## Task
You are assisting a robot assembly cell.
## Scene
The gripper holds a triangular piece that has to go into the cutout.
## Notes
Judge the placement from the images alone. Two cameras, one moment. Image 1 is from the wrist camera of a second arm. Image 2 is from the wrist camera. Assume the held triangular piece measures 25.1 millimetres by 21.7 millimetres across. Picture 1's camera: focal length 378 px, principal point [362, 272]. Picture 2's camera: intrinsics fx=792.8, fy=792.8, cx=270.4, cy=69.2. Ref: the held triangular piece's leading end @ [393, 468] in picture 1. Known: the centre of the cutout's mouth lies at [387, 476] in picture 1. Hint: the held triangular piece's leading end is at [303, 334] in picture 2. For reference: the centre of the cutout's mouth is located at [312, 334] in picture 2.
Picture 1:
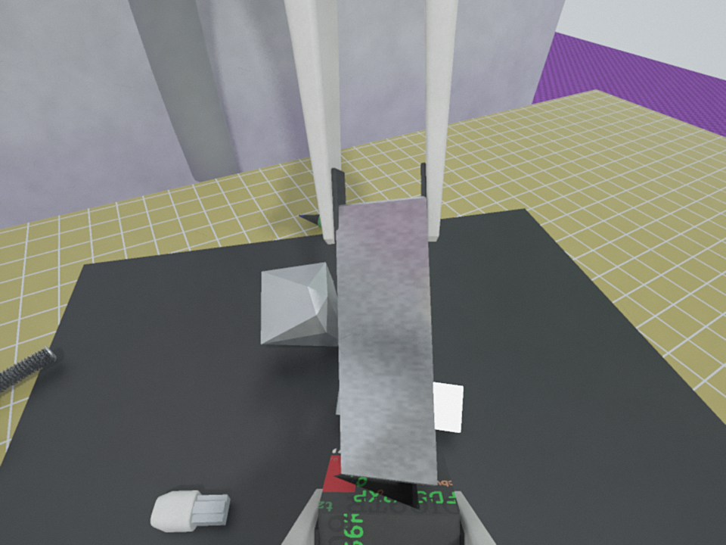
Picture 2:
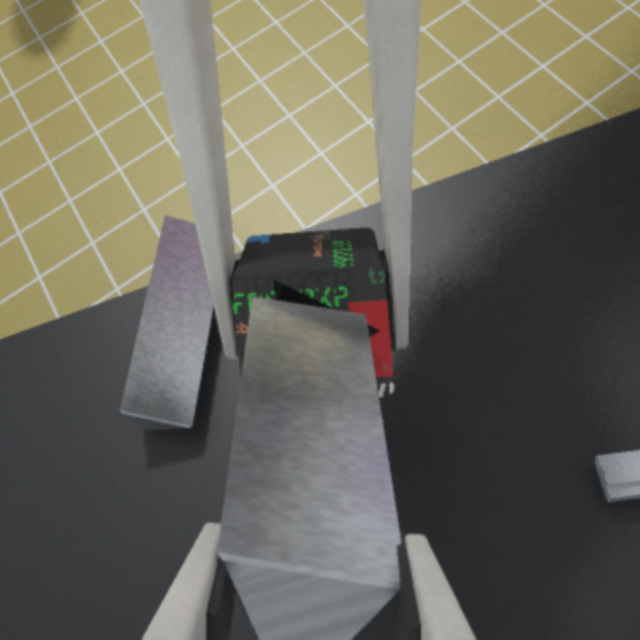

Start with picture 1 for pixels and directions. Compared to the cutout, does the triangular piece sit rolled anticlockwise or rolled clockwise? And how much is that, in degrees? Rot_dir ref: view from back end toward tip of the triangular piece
15.8 deg anticlockwise
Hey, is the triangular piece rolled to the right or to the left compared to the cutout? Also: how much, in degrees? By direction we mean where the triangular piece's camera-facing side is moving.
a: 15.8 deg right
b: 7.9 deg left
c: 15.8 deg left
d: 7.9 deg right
a
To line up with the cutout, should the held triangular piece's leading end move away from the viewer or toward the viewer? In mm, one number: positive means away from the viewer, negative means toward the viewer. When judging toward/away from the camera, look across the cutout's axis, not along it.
1.5
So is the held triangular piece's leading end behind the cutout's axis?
no
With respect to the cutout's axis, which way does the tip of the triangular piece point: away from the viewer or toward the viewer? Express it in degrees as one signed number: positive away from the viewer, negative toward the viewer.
-7.3
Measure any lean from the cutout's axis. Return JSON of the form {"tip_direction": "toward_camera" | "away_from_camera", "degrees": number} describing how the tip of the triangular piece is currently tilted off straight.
{"tip_direction": "toward_camera", "degrees": 7.3}
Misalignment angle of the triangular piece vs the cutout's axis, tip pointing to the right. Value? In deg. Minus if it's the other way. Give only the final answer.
0.9
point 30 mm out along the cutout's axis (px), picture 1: [385, 370]
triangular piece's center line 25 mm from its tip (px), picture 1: [391, 375]
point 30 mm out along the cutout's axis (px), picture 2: [310, 397]
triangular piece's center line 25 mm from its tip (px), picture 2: [303, 401]
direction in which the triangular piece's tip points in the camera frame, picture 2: [0.04, -0.19, 0.98]
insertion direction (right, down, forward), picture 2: [0.07, -0.06, 1.00]
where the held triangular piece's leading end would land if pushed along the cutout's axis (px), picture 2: [304, 328]
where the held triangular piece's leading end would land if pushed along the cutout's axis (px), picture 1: [394, 480]
